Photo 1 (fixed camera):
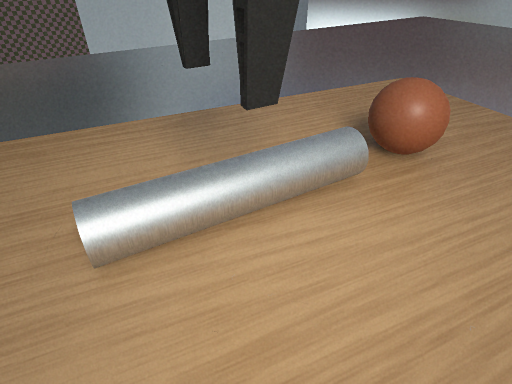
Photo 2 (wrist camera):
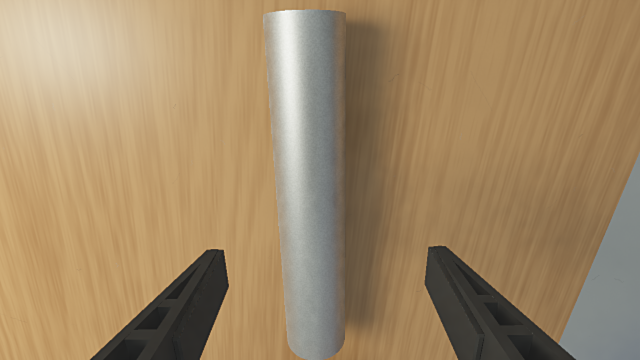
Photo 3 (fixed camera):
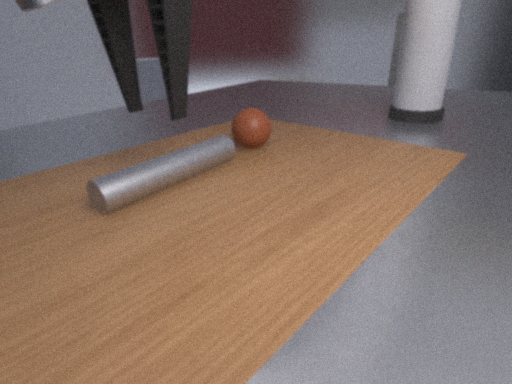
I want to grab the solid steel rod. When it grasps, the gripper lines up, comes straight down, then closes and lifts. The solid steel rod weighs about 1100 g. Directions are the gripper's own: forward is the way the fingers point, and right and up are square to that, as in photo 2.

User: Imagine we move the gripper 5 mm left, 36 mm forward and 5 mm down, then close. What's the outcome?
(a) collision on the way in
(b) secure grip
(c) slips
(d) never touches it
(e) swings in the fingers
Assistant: d
